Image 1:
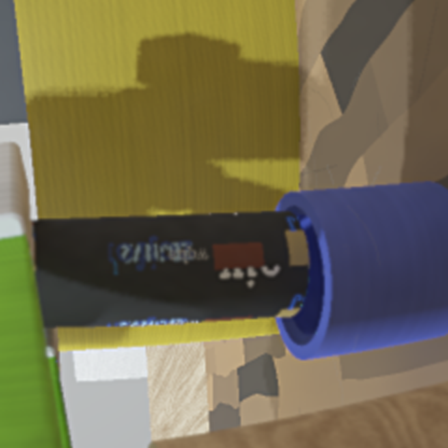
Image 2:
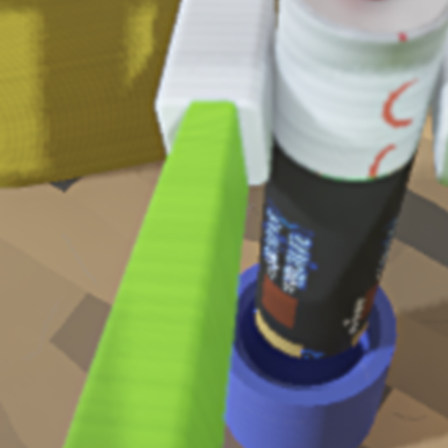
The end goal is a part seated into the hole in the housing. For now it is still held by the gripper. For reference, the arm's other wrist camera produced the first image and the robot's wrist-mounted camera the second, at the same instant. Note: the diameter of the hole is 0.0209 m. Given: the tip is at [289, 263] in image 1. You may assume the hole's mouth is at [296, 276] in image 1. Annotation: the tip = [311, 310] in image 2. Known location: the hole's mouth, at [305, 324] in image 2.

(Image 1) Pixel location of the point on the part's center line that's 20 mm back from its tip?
[181, 268]
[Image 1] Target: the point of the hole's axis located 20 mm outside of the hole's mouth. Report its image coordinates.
[186, 286]
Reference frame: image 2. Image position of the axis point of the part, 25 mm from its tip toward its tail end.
[328, 218]
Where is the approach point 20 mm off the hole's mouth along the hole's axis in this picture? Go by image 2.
[311, 255]
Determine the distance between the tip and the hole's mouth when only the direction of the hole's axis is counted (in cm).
0.08
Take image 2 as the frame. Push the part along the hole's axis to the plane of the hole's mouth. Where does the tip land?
[311, 312]
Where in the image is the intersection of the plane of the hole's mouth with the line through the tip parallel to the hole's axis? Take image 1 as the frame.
[293, 262]
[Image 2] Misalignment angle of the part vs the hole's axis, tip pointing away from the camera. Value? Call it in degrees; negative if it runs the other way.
0
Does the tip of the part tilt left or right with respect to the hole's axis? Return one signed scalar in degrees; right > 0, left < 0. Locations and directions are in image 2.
-3
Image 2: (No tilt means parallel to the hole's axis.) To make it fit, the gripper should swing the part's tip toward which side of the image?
Right
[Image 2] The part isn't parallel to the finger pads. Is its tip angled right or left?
Left
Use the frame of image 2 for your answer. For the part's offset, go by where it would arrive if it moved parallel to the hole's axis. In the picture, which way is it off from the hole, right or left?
right
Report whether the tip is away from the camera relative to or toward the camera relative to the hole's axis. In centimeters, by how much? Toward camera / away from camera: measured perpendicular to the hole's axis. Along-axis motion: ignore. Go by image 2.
0.24 cm away
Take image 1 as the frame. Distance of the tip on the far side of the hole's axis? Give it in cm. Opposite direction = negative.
0.10
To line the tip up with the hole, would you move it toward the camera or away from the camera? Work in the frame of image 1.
Toward
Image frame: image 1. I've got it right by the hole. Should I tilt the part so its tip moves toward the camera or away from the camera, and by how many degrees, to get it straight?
Tip toward the camera, 2°
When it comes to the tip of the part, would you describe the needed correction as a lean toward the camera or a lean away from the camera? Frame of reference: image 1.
Toward
